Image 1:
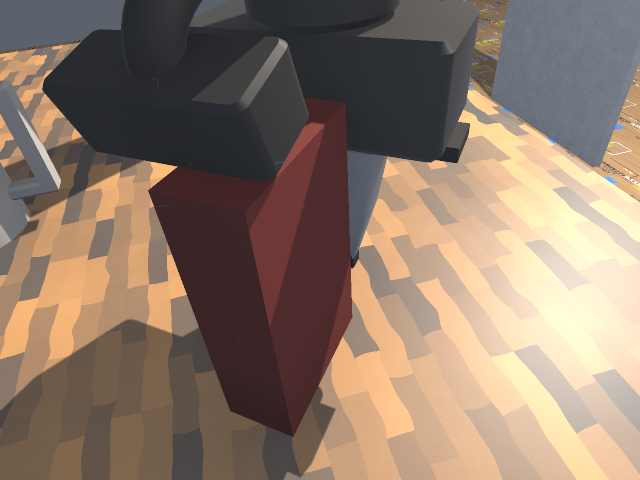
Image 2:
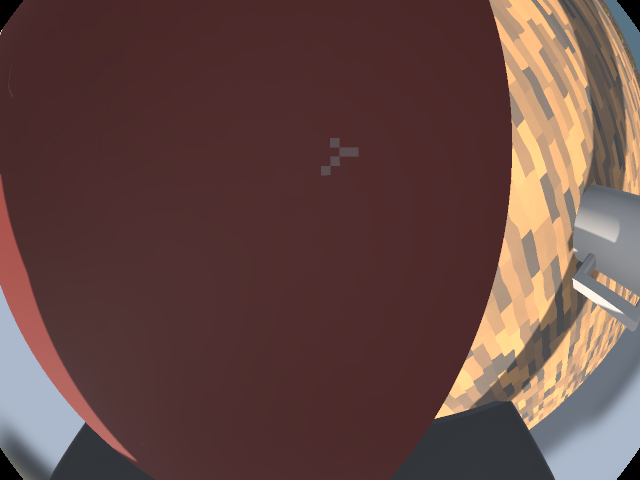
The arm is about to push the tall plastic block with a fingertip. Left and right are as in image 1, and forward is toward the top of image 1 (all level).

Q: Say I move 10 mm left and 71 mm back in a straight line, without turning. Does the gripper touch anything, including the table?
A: Yes.
